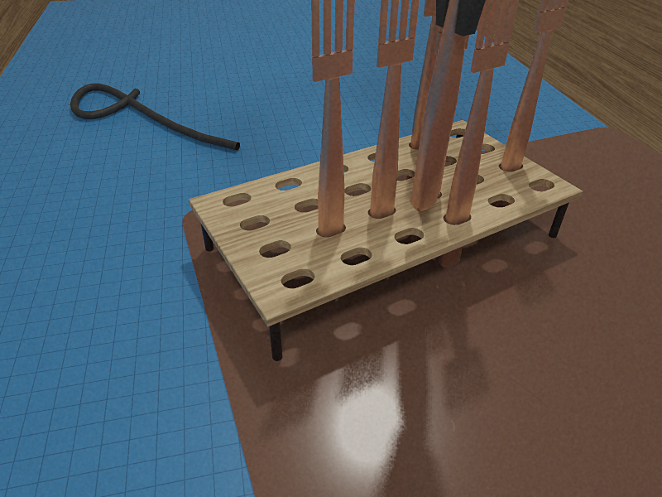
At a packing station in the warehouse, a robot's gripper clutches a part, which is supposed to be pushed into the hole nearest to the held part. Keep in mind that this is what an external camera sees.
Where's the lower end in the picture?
[422, 206]
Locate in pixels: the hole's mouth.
[409, 235]
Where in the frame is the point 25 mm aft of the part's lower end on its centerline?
[430, 165]
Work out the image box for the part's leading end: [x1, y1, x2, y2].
[414, 202, 430, 211]
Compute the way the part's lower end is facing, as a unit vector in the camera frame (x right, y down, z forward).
[-0.02, 0.71, 0.71]
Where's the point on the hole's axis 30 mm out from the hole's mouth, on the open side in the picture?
[415, 187]
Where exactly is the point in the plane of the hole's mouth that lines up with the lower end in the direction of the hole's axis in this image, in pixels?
[418, 235]
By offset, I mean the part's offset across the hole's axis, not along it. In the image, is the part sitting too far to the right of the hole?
Yes
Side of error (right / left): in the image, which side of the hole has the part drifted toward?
Right
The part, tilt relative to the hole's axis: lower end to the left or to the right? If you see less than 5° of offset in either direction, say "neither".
neither
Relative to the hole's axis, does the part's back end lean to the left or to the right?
right
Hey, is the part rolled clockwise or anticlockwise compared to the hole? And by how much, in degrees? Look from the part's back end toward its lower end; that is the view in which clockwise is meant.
0.0°
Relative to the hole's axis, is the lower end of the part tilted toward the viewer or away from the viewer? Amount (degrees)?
away, 4.9°
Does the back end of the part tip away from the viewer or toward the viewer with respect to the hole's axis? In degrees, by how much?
toward, 4.9°
